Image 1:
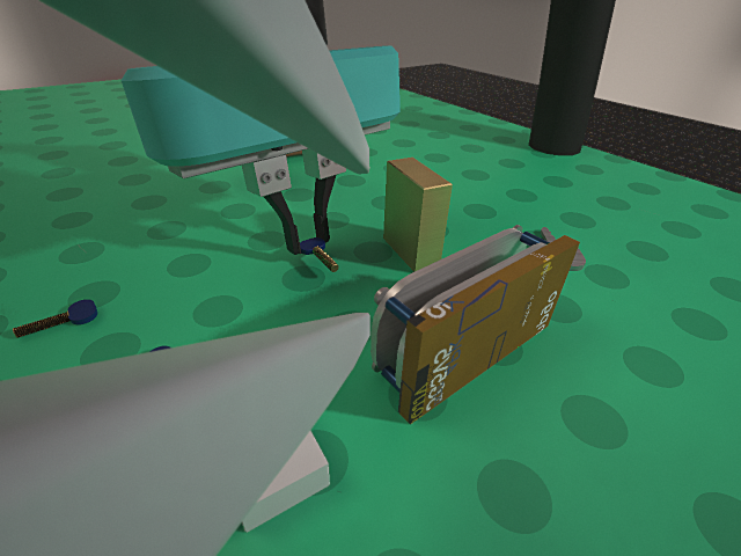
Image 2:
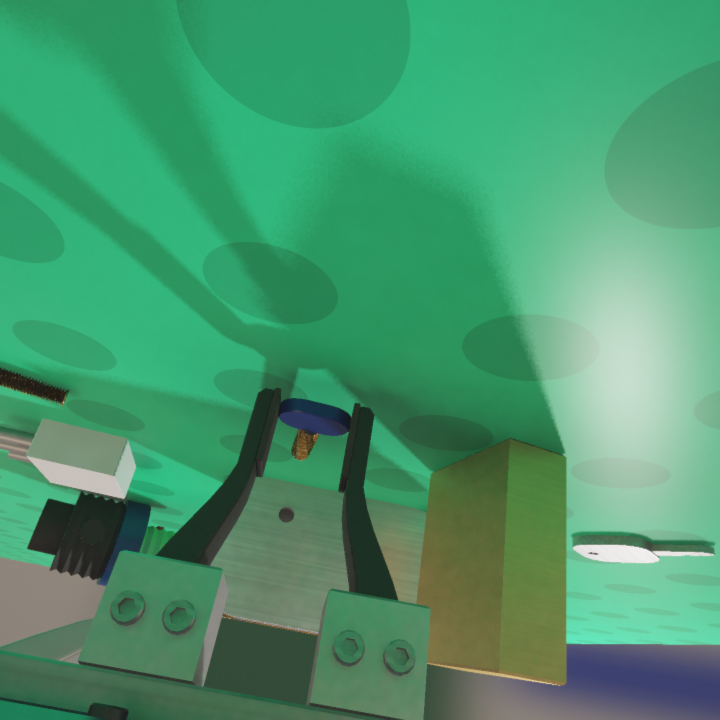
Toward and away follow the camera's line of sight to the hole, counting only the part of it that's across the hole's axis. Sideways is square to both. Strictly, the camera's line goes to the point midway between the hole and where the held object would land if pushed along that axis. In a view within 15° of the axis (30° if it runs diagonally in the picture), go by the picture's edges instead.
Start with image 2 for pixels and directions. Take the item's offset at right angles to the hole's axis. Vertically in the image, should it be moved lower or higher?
Lower

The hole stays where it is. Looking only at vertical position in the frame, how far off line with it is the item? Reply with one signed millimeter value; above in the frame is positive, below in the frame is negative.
+3.3 mm

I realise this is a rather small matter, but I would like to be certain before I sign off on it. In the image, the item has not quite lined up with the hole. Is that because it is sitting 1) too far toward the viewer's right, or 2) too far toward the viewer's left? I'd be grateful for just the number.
1

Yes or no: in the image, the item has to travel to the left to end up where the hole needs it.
Yes

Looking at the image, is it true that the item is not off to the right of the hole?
No

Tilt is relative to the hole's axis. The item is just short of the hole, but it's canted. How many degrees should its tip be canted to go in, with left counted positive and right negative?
-3°
